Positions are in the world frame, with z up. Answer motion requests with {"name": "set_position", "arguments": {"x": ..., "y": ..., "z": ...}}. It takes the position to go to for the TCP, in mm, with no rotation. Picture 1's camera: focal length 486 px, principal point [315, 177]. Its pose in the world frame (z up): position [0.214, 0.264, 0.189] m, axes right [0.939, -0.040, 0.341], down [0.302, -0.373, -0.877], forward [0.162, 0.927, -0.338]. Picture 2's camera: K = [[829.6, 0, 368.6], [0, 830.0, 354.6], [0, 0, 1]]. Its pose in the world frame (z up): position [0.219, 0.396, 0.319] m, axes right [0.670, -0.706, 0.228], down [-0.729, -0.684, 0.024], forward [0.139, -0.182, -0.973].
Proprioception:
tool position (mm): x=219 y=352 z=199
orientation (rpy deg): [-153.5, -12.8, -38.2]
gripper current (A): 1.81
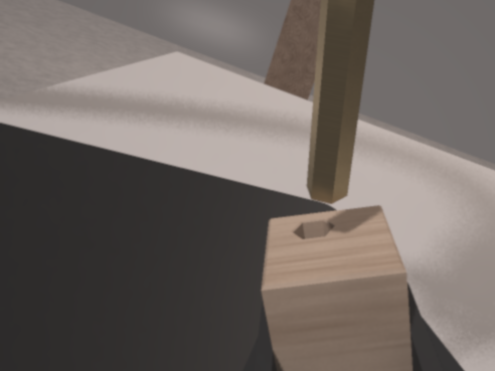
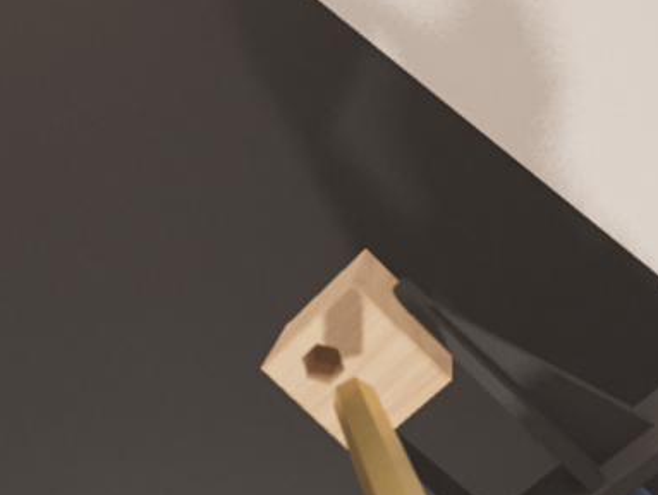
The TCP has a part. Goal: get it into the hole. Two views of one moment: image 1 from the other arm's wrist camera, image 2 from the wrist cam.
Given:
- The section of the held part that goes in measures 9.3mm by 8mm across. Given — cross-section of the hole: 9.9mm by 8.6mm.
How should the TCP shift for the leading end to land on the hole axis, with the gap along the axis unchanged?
{"name": "set_position", "arguments": {"x": 215, "y": 359, "z": 197}}
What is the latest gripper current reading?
1.81 A
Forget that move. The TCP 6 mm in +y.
{"name": "set_position", "arguments": {"x": 219, "y": 358, "z": 199}}
